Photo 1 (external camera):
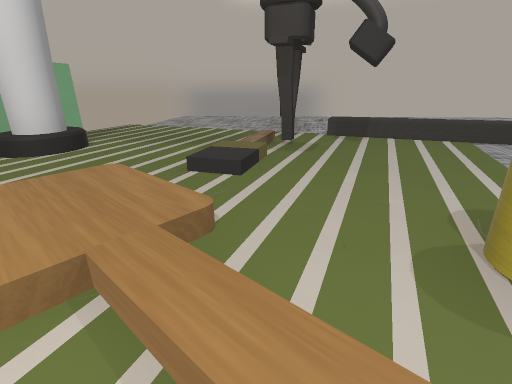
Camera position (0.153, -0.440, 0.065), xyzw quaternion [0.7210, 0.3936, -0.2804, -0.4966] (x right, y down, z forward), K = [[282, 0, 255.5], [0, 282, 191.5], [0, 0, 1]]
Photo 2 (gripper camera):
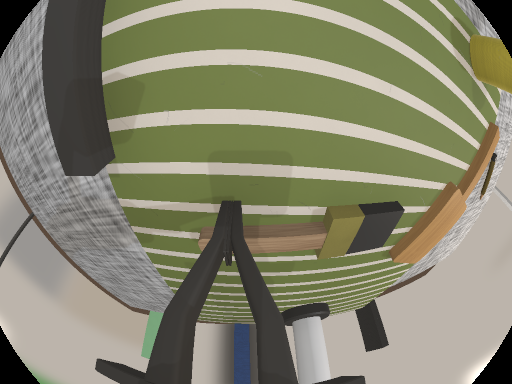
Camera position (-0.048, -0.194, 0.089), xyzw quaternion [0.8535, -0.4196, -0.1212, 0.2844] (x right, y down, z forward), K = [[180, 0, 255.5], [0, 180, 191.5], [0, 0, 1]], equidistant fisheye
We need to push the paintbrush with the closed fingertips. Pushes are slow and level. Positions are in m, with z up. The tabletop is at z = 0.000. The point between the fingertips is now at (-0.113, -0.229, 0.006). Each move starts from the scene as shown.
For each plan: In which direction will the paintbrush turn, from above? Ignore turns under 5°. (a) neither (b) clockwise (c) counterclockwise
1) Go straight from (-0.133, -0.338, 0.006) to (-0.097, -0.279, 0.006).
b
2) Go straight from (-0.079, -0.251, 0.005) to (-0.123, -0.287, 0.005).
c
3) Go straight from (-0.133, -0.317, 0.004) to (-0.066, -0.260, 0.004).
b
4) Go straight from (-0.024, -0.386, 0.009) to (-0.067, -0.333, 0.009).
a
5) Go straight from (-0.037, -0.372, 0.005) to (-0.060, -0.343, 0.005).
a
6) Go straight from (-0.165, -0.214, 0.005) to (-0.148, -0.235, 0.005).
a
